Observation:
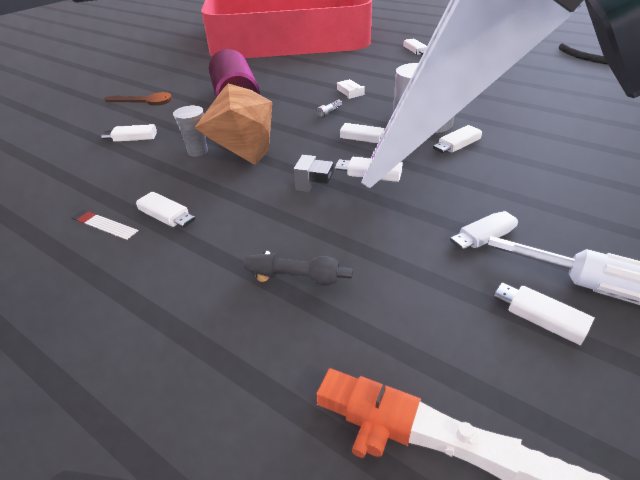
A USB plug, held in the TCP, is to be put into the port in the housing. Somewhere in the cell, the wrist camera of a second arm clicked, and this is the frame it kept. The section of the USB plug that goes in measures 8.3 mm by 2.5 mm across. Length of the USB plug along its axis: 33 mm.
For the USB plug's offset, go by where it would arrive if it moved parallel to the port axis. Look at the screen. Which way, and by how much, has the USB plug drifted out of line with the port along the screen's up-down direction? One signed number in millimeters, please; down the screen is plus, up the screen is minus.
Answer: -4.7 mm
